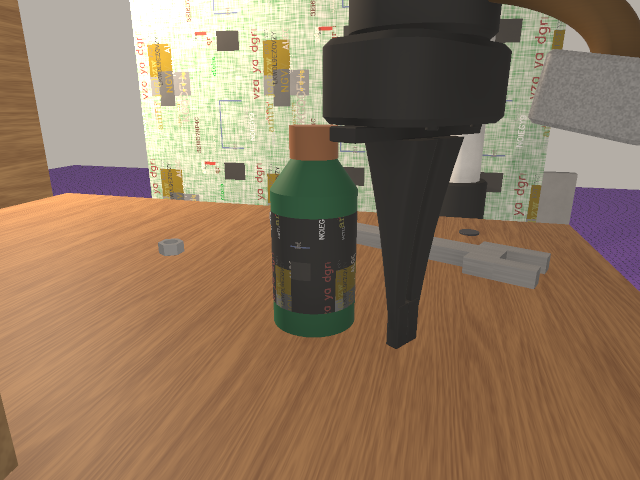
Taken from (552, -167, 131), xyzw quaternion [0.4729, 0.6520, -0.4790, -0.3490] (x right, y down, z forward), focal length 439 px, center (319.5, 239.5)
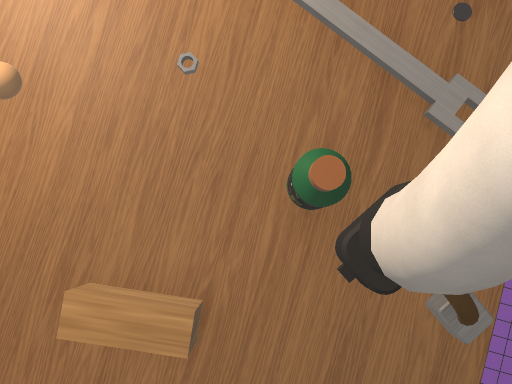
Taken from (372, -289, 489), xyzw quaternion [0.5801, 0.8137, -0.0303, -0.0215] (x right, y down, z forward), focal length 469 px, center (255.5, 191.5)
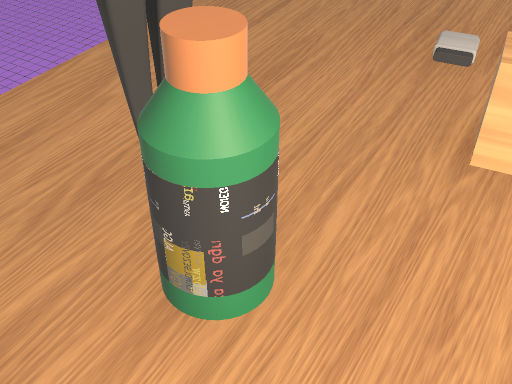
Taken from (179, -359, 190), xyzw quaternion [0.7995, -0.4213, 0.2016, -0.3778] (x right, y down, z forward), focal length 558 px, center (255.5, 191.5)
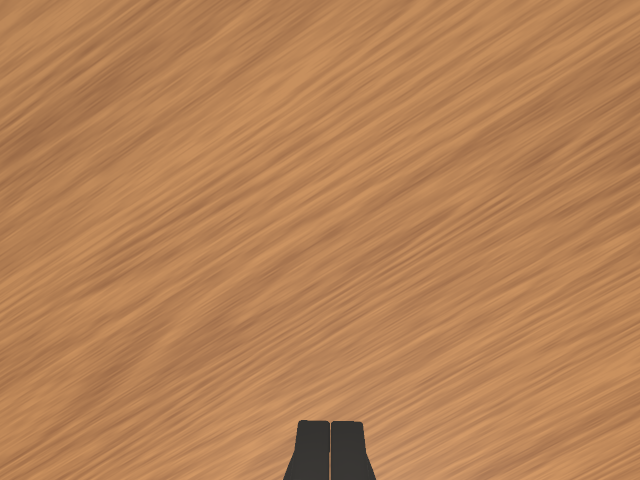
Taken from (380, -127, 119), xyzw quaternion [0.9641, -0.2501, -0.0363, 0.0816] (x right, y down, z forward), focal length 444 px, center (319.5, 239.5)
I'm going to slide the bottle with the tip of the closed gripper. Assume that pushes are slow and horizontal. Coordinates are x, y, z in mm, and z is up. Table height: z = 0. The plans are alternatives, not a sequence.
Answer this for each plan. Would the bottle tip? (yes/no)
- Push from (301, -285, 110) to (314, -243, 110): yes
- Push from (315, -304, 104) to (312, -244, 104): yes
